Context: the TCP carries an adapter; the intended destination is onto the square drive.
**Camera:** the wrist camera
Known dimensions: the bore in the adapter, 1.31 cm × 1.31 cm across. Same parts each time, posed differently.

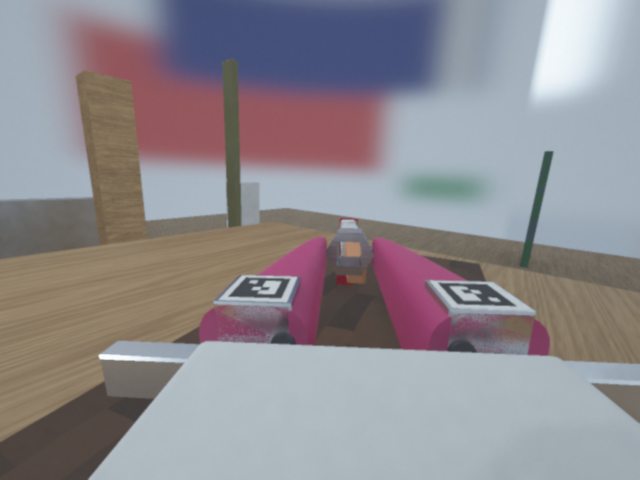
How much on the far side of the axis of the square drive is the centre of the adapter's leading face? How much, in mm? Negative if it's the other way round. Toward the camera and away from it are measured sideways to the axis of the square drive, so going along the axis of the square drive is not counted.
-23.3
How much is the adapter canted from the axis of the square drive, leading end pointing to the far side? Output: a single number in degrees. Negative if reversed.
+6
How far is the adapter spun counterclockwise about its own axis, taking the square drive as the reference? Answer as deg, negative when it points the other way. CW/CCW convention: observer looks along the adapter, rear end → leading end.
+2
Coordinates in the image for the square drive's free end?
(356, 274)
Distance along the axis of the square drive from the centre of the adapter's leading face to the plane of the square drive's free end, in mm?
11.1 mm

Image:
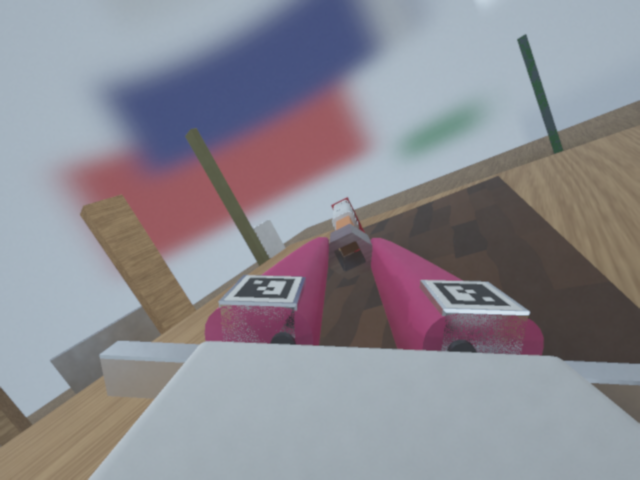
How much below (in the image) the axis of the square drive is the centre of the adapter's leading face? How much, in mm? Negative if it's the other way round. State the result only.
+0.1
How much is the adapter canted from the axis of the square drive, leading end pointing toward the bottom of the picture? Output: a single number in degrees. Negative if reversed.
0
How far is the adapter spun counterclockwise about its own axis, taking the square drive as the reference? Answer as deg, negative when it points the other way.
0
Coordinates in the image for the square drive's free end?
(348, 243)
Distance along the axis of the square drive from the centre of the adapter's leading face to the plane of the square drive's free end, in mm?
Hard to tell when looking along the axis: roughly 0 to 5 mm. A look from the side would settle it.

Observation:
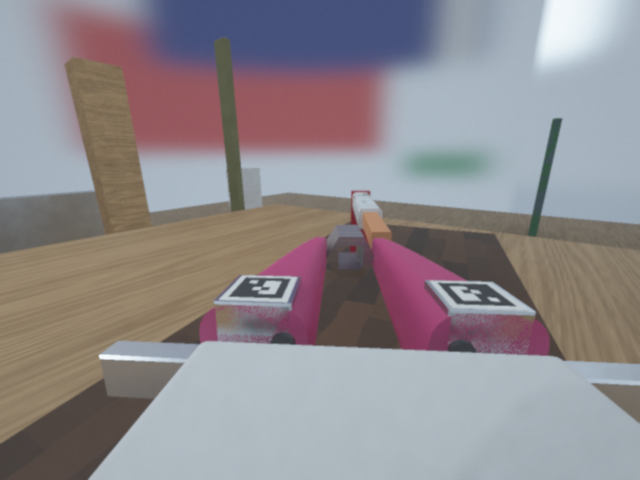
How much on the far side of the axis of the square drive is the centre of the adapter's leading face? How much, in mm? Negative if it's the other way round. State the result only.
-7.5
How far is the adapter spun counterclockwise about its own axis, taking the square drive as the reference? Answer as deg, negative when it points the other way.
-1
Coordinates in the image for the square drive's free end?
(381, 241)
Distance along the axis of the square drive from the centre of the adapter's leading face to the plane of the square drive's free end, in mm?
5.8 mm

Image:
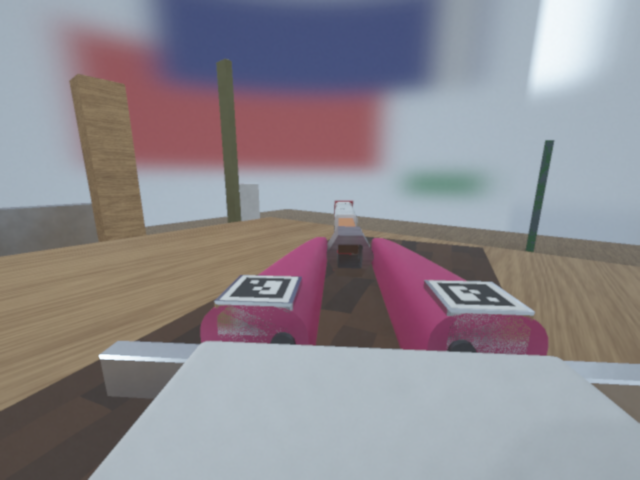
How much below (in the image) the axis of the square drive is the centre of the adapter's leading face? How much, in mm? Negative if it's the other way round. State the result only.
0.0
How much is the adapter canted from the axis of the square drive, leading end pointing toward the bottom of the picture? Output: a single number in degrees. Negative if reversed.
0
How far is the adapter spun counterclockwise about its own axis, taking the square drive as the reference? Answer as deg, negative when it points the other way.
0
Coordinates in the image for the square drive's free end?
(348, 243)
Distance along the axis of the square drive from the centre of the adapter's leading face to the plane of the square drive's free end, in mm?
Hard to tell when looking along the axis: roughly 0 to 5 mm. A look from the side would settle it.

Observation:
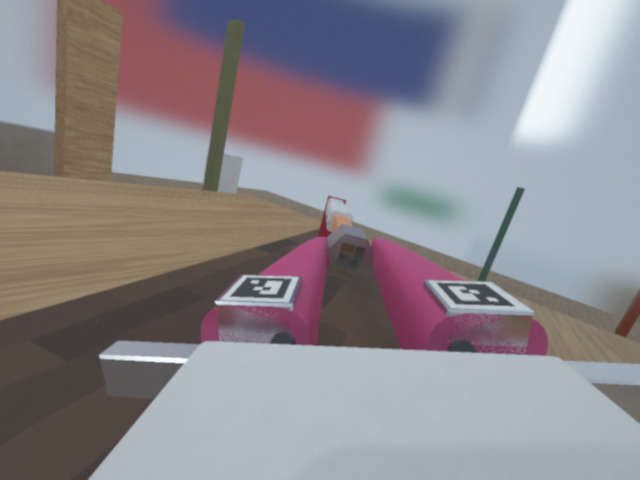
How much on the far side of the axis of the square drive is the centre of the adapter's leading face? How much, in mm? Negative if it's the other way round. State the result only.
0.0
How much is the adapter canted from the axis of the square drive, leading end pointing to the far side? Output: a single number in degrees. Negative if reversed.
0
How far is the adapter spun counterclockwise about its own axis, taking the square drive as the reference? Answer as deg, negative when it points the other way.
0
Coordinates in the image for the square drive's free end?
(346, 242)
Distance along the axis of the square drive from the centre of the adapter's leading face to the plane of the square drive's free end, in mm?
2.9 mm

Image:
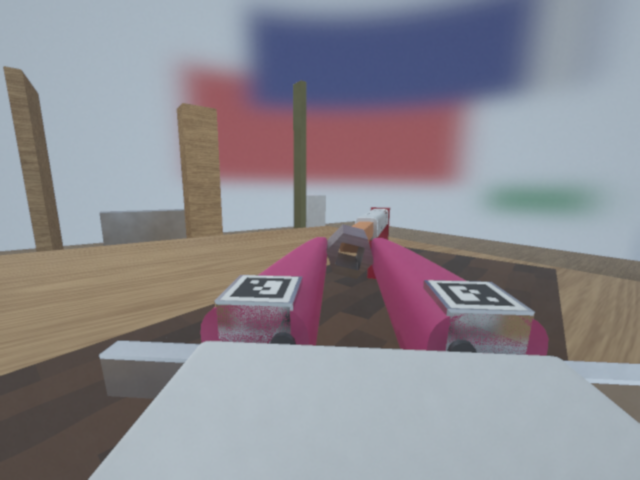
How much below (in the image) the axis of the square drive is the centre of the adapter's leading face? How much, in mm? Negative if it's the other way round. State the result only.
+0.1
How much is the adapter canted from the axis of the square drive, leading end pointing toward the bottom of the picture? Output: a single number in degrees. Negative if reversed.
-3
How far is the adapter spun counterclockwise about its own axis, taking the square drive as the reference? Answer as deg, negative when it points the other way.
-13
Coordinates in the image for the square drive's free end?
(349, 242)
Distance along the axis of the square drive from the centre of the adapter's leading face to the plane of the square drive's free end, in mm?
3.4 mm

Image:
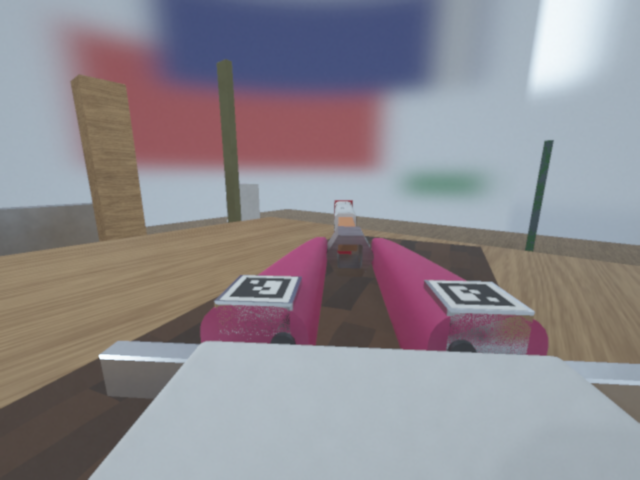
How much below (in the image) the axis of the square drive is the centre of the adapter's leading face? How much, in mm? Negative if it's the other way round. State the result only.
+0.1
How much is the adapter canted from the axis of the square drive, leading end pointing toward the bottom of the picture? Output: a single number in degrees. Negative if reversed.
0
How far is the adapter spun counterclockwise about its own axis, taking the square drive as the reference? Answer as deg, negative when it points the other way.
0
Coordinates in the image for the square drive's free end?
(347, 241)
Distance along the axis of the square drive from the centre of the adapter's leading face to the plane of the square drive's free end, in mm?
Hard to tell when looking along the axis: roughly 0 to 11 mm. A look from the side would settle it.
